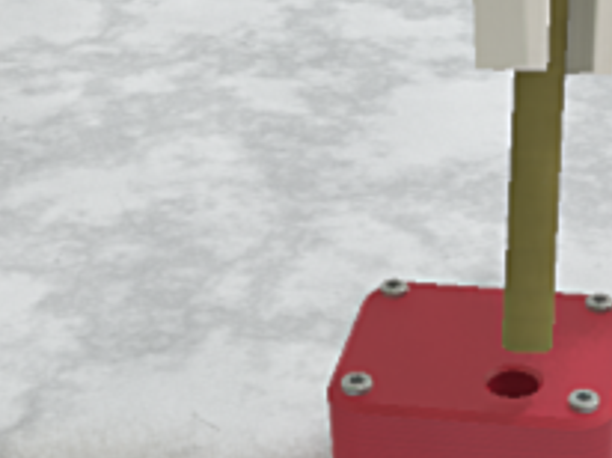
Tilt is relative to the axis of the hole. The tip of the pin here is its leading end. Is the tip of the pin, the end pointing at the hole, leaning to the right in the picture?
No

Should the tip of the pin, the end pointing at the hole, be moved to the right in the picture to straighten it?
Yes

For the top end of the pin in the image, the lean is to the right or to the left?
right

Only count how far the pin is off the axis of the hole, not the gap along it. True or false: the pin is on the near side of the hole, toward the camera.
True

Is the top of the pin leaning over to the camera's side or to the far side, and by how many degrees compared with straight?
To the far side, 25 degrees.

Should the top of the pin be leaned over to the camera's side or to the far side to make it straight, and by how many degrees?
To the camera's side, 25 degrees.

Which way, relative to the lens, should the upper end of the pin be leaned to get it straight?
Toward the lens

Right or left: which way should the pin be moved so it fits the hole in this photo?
left

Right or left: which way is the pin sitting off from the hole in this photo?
right
